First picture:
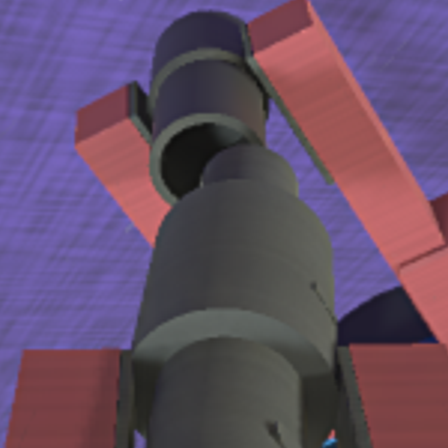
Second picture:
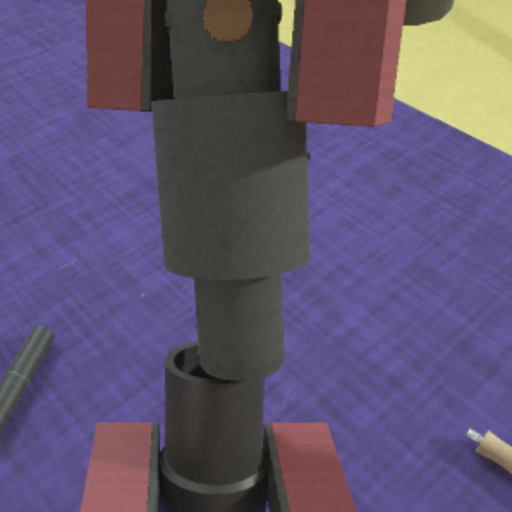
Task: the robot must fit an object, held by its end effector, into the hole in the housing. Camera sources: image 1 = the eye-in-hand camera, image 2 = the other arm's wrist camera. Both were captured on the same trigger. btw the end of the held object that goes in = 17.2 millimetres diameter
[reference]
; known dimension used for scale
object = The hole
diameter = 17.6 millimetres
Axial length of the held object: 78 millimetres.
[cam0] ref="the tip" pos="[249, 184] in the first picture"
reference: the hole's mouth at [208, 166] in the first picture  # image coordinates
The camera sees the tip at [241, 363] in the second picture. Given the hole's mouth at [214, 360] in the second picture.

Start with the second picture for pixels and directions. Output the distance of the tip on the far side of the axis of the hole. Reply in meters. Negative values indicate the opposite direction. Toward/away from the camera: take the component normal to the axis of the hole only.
-0.0052

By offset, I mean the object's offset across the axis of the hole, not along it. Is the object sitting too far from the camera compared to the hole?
No

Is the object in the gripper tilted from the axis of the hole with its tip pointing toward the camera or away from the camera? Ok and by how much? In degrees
Toward, 2 degrees

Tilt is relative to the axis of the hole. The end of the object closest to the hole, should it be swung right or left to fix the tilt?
It should be swung left.

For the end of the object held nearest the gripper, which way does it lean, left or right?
left

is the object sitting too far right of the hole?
yes

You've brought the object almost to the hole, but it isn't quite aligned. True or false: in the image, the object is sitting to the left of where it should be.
False
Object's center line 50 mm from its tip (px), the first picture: [231, 382]
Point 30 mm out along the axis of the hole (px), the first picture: [207, 267]
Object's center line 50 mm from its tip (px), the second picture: [228, 111]
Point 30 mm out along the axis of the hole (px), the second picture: [216, 222]
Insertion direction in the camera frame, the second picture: [0.00, 0.97, 0.25]
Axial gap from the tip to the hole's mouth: 0.0021 m
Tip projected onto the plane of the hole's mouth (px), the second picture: [241, 372]
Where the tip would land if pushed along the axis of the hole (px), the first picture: [249, 178]
